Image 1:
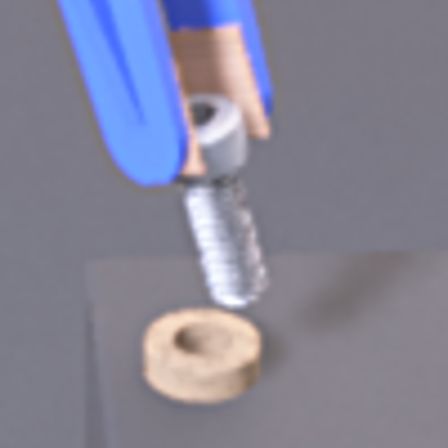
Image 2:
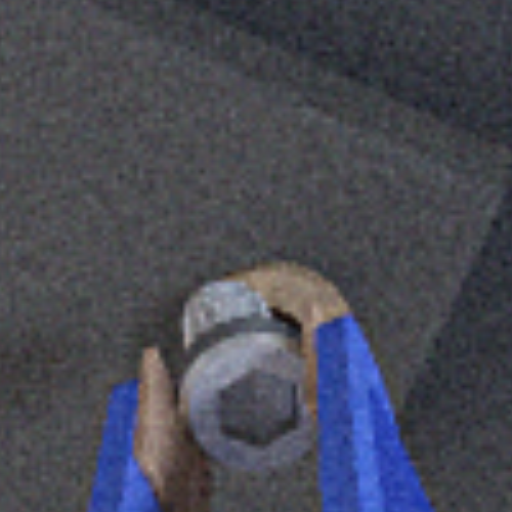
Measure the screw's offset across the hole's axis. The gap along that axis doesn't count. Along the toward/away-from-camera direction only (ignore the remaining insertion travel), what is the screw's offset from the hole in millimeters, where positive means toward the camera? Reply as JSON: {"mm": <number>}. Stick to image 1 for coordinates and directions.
{"mm": 3.2}
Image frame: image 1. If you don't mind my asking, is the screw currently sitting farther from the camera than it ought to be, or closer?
closer
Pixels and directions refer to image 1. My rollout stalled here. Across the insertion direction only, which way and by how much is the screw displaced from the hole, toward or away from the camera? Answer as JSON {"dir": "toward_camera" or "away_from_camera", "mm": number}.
{"dir": "toward_camera", "mm": 3.2}
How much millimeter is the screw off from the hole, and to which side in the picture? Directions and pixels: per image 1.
4.8 mm to the right
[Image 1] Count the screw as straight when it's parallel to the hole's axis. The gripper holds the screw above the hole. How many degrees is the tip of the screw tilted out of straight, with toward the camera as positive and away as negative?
-5.3°
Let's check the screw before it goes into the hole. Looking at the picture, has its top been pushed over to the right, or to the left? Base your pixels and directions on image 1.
Left
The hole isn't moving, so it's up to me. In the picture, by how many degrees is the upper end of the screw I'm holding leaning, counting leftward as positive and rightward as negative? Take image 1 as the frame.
14.4°
